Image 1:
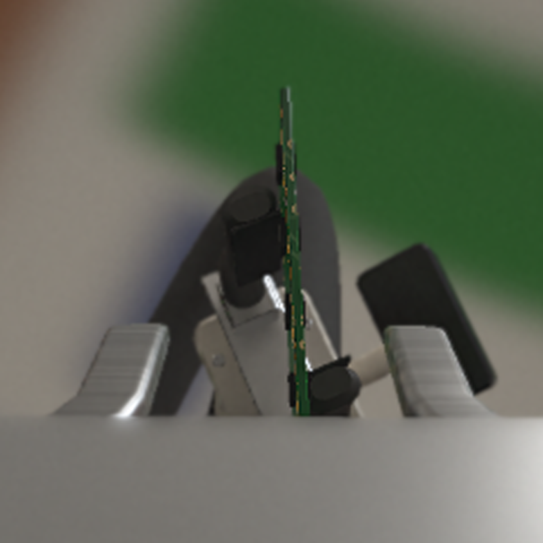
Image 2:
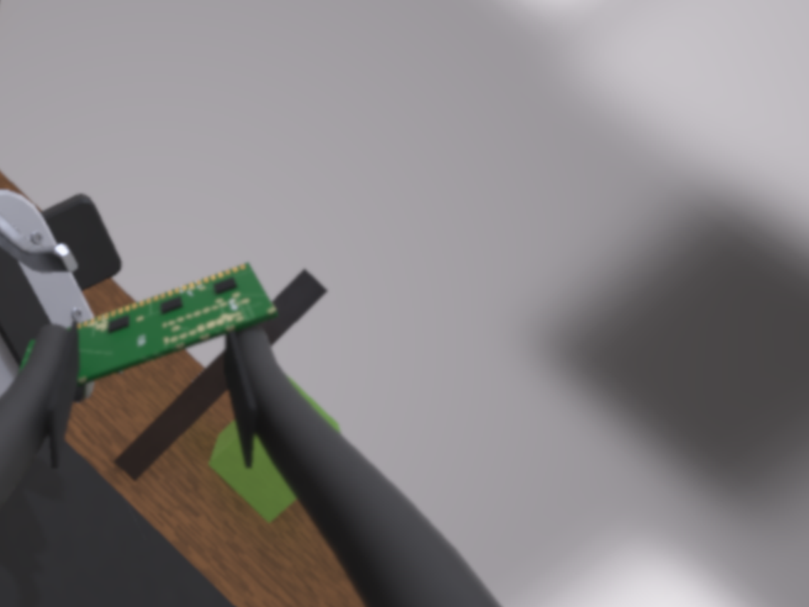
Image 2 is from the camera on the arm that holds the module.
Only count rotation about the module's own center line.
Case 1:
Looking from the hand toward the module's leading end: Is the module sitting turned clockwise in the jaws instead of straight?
no
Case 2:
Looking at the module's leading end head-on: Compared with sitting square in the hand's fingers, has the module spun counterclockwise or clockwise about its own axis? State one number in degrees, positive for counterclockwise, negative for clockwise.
-21
